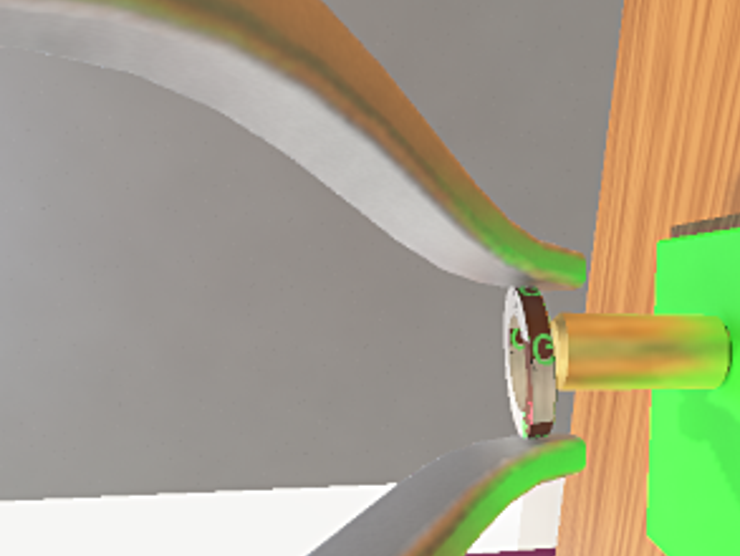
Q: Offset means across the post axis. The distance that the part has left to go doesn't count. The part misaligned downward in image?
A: Yes

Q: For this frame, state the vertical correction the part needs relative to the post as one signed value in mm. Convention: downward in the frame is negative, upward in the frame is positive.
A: +1.8 mm

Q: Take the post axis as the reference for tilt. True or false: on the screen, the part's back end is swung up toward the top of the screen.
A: False

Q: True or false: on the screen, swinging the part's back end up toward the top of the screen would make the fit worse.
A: False
